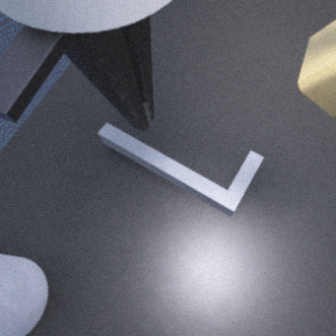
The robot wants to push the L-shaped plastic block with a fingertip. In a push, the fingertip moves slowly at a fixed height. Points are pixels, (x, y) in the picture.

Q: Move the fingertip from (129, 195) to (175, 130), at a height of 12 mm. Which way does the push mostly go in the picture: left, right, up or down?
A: up

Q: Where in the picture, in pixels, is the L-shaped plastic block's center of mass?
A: (185, 171)

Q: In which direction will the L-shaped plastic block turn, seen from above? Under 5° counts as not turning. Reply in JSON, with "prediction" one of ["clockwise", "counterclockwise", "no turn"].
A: {"prediction": "clockwise"}
